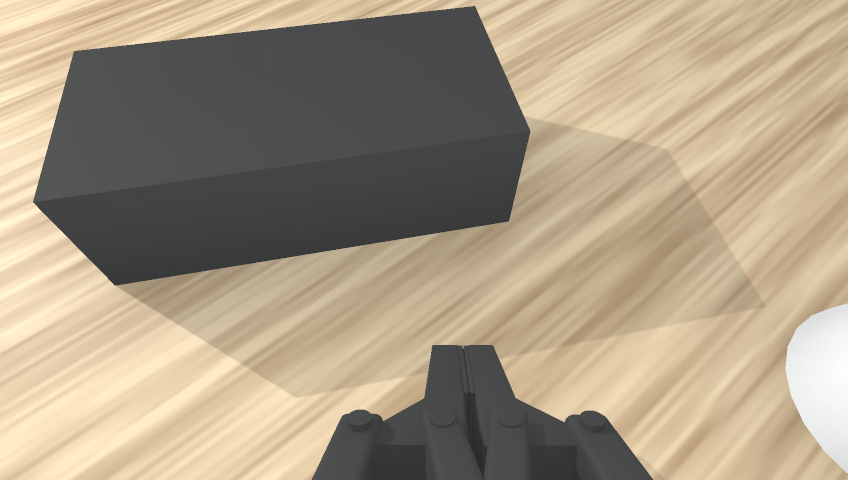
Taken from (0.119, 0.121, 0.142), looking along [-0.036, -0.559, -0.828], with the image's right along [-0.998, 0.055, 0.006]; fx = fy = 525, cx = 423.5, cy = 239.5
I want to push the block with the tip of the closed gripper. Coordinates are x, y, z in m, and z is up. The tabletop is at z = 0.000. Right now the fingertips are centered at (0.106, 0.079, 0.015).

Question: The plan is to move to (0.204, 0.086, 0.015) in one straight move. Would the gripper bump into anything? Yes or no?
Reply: No
